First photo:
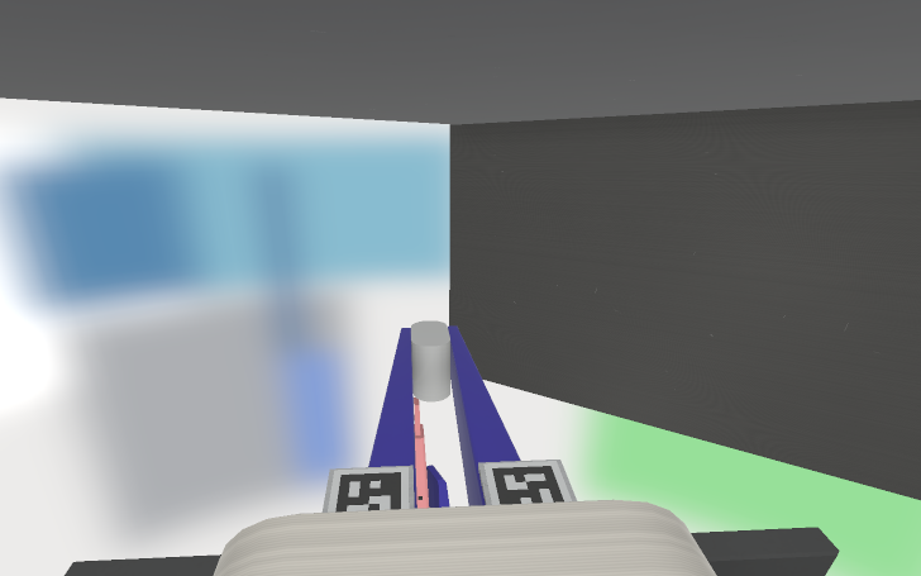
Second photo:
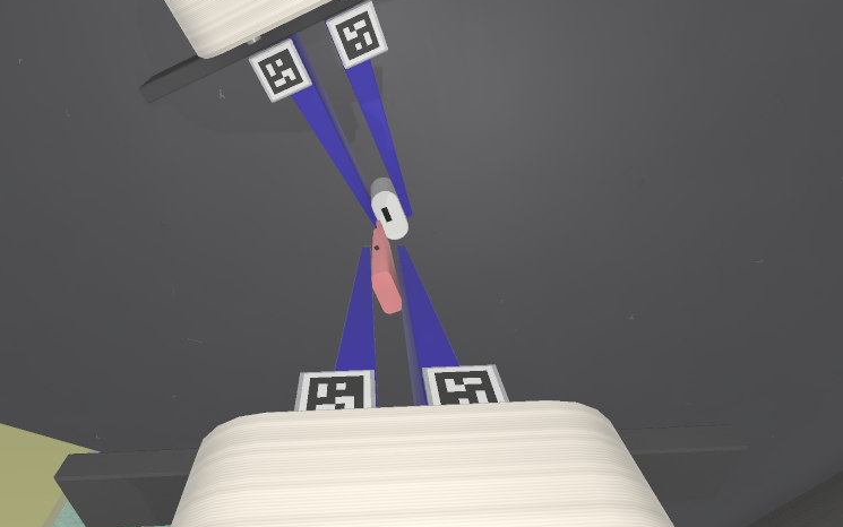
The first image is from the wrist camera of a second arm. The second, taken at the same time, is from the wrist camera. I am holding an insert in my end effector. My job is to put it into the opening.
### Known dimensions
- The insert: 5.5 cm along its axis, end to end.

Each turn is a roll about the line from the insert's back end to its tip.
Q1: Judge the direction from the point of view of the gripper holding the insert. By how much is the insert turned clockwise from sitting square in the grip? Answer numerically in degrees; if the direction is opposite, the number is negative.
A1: -20
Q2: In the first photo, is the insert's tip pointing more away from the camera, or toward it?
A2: toward
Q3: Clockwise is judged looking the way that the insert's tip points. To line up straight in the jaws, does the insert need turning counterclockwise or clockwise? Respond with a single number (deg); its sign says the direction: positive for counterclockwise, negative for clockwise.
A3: -20
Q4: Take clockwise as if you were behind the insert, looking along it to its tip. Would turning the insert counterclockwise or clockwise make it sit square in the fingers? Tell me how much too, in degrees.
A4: clockwise, 20°
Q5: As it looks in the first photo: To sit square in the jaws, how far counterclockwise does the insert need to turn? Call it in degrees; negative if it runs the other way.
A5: 20
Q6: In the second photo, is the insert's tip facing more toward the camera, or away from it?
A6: away
